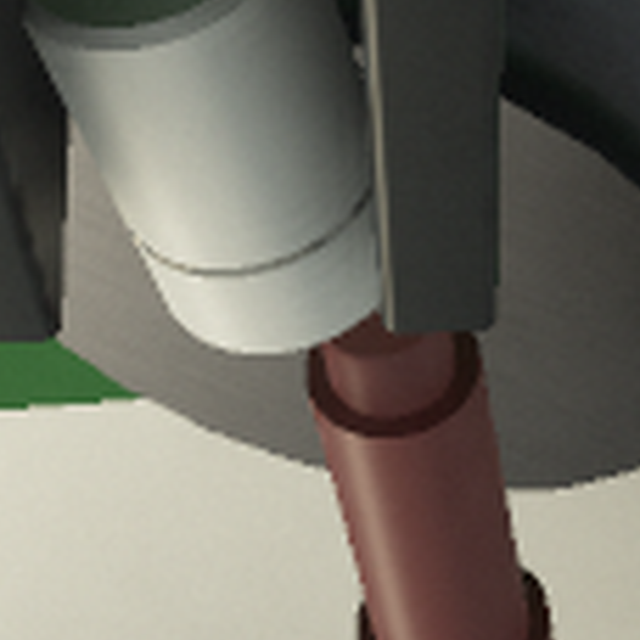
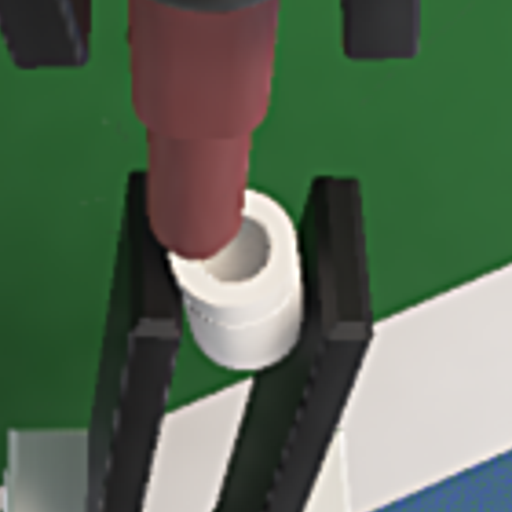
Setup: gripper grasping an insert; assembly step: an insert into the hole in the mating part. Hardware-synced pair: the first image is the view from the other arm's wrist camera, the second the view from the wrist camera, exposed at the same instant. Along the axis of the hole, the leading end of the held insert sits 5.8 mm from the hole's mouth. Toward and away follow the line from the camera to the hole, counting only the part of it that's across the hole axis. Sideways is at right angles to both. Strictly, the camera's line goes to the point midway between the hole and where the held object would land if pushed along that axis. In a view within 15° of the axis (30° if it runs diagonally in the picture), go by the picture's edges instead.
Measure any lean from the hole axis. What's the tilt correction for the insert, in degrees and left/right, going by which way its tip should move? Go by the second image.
6° right
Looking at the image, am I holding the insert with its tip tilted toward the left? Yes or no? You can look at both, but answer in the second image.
Yes
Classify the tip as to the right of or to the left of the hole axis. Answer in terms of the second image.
left
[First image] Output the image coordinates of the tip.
(379, 306)
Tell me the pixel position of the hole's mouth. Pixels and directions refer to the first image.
(286, 245)
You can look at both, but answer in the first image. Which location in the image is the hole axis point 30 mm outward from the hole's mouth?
(418, 545)
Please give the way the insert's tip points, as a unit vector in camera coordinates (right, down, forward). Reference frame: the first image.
[-0.09, -0.55, -0.83]
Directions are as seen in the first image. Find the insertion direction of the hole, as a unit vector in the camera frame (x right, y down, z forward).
[-0.20, -0.55, -0.81]
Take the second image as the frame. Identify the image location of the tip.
(195, 232)
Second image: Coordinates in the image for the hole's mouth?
(232, 246)
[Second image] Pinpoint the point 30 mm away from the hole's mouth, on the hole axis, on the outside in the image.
(209, 135)
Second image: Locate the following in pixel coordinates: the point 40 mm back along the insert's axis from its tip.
(201, 61)
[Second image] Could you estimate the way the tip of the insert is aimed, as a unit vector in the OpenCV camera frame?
[-0.13, 0.43, 0.89]
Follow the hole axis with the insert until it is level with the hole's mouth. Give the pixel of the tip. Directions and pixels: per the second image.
(200, 251)
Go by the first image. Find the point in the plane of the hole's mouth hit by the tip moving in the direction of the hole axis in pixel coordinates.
(352, 240)
